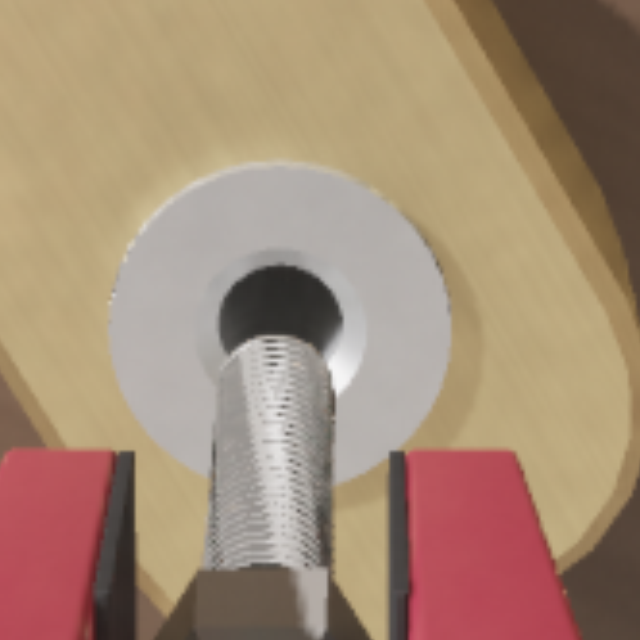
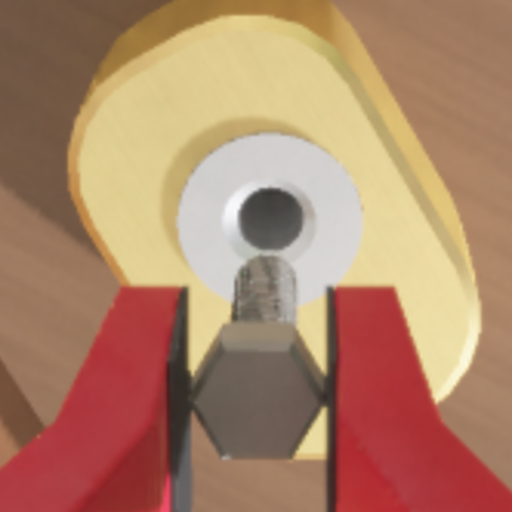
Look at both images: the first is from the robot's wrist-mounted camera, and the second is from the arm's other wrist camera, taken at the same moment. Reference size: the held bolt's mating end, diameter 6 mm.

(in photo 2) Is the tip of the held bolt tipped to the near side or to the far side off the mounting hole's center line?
far side
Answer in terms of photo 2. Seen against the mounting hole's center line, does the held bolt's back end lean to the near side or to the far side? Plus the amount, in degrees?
5 degrees to the near side
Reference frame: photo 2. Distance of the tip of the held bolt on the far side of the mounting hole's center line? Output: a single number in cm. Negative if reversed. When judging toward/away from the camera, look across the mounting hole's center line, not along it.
0.15
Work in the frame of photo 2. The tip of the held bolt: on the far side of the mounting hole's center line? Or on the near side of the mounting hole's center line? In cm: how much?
0.15 cm to the far side
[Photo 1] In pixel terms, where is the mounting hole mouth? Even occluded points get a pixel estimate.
(280, 331)
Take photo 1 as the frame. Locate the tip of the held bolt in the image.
(276, 387)
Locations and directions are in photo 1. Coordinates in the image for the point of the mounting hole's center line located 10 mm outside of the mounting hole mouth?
(276, 391)
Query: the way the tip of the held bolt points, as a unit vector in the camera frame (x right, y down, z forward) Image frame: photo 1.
[0.00, -0.34, 0.94]
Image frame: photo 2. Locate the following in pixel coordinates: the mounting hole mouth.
(270, 223)
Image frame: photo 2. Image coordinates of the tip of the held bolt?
(266, 284)
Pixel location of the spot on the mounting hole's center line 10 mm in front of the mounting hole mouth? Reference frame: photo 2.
(268, 255)
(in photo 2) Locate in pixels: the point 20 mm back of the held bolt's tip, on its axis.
(261, 344)
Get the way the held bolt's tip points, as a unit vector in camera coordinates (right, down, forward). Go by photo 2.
[0.00, -0.17, 0.98]
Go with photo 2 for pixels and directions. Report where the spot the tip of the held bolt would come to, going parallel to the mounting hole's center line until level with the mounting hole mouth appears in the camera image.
(269, 237)
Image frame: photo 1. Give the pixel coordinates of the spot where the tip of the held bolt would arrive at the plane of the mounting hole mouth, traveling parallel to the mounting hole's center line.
(281, 304)
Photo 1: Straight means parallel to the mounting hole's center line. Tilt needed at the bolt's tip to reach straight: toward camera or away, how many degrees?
Away, 5°
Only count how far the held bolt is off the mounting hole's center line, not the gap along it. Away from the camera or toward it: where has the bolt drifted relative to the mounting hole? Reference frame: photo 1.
Toward it
